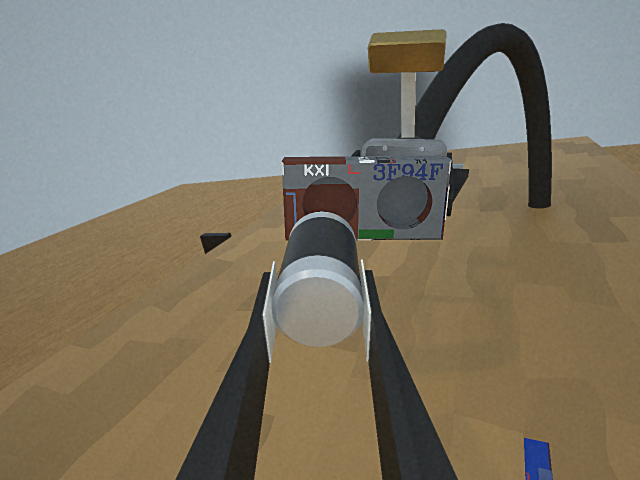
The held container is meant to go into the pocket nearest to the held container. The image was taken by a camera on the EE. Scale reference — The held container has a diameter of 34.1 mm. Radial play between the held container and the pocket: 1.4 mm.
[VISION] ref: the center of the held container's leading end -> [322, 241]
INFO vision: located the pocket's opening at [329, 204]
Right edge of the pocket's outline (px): [357, 204]
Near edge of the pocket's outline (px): [330, 176]
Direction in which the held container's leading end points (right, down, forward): [0.04, -0.40, 0.92]
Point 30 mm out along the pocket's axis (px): [329, 217]
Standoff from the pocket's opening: 64.0 mm
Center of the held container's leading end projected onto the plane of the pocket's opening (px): [323, 207]
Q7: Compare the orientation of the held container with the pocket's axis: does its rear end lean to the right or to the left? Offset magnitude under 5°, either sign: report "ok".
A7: ok
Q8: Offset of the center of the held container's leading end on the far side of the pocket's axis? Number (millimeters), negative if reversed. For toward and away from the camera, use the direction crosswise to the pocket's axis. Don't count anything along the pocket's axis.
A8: +2.2
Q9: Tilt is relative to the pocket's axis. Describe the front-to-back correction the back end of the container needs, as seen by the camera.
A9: Leaning toward the camera
